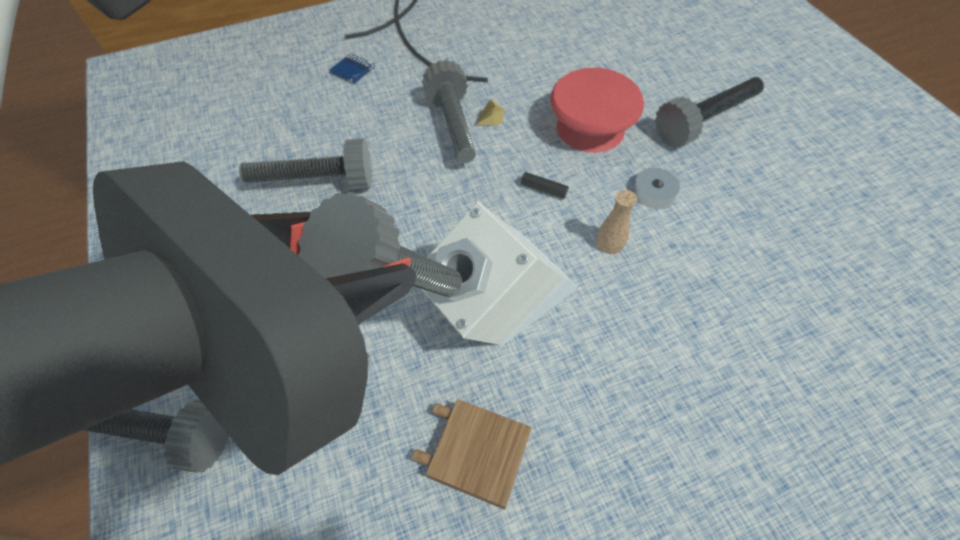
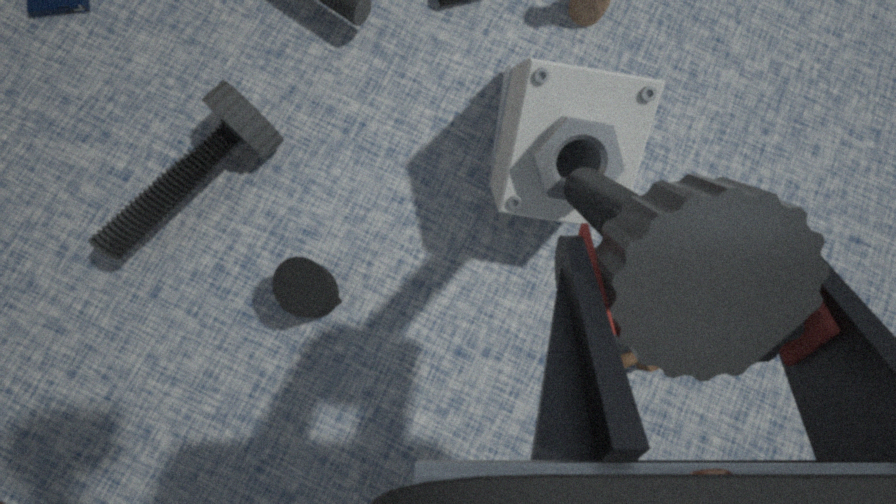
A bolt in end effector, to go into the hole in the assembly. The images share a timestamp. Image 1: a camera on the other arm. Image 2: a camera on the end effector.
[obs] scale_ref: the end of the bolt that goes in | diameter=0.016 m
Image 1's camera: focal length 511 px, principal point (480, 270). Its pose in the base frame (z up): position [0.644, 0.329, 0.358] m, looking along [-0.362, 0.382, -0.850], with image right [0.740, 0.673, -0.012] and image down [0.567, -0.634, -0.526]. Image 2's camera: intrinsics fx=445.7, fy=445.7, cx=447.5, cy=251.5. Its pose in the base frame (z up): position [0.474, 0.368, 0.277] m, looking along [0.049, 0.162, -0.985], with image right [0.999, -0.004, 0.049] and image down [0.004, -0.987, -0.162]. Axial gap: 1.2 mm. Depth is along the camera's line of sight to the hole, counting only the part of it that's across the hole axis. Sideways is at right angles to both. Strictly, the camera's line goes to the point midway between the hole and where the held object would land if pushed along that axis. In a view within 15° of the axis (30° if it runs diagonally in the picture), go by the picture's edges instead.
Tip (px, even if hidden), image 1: (449, 282)
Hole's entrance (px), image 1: (457, 268)
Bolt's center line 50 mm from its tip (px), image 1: (401, 264)
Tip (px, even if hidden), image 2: (583, 187)
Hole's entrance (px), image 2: (579, 162)
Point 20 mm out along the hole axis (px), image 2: (594, 171)
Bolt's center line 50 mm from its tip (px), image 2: (628, 222)
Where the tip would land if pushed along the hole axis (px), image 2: (582, 186)
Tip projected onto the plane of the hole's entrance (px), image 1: (450, 283)
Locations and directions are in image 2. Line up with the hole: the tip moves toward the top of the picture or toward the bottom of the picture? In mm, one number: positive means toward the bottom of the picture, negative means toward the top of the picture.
-9.1
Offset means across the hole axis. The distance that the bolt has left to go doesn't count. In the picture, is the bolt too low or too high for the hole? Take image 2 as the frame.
It's too low in the picture.
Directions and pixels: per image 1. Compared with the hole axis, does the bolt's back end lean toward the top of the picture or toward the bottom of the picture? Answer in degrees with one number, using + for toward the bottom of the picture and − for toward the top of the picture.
0
